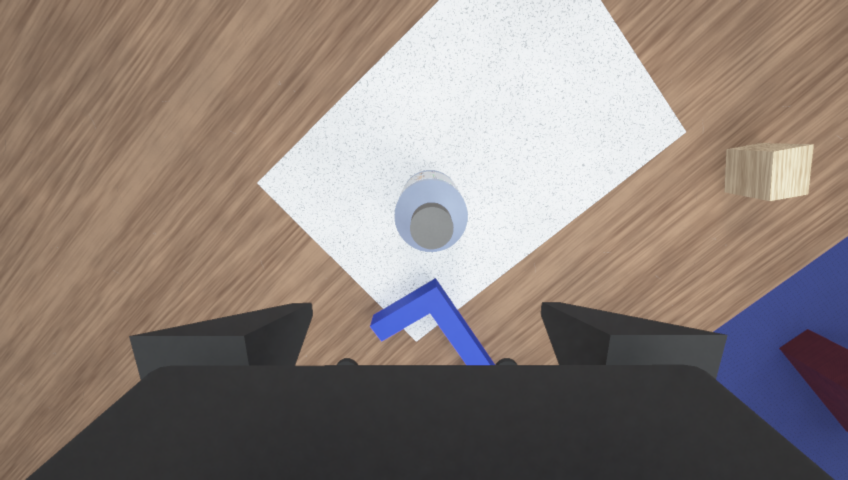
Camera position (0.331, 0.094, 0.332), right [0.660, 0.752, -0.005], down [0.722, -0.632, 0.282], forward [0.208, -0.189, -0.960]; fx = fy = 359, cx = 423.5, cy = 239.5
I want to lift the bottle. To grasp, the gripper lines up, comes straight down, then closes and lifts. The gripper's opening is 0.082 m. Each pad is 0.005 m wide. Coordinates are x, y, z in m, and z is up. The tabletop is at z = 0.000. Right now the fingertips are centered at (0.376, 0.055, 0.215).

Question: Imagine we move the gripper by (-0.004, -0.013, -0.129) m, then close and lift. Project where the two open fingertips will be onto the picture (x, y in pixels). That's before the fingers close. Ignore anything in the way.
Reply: (351, 231) and (466, 230)

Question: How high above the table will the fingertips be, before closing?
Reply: 0.086 m

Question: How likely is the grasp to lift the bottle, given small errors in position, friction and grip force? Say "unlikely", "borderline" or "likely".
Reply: borderline

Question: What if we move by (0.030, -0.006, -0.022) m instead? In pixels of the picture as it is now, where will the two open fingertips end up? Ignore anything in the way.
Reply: (368, 340) and (555, 340)

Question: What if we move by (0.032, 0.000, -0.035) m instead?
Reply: (384, 320) and (558, 320)

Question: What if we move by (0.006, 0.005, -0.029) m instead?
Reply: (349, 280) and (537, 279)

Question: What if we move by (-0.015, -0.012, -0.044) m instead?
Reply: (299, 259) and (472, 258)

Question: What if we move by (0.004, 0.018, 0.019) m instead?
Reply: (343, 312) and (616, 311)

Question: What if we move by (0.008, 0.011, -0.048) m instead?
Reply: (370, 260) and (539, 259)

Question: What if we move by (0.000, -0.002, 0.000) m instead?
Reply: (308, 312) and (536, 311)

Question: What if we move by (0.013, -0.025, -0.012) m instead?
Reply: (300, 352) and (499, 352)
